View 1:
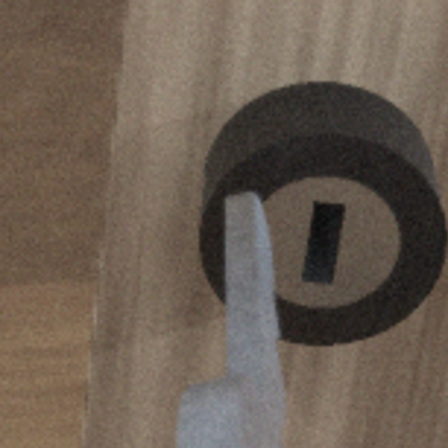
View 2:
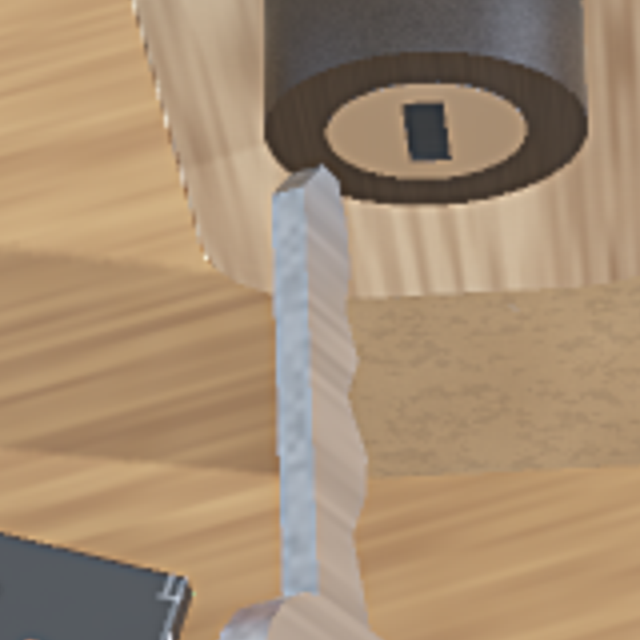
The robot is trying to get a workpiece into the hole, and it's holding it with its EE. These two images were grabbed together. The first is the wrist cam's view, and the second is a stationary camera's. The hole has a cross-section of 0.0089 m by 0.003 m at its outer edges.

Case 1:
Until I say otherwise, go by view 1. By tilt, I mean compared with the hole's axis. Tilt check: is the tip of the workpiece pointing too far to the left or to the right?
left
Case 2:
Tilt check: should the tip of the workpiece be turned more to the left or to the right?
right
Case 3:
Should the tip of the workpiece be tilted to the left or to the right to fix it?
The tip should be tilted to the right.
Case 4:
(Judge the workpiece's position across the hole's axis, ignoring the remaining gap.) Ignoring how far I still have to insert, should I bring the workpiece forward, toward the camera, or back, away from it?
I should bring it back.
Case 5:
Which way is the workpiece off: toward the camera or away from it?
Toward the camera, 7.1 mm.
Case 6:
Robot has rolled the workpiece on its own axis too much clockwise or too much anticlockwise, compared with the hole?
anticlockwise
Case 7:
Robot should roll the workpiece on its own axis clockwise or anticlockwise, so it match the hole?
clockwise
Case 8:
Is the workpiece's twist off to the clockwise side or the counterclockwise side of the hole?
counterclockwise
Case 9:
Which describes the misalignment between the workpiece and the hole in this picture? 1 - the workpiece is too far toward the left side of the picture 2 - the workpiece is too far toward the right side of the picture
1
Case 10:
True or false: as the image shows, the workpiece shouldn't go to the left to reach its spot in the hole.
True
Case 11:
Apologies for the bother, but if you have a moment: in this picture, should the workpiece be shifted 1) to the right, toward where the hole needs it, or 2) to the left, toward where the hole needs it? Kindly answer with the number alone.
1
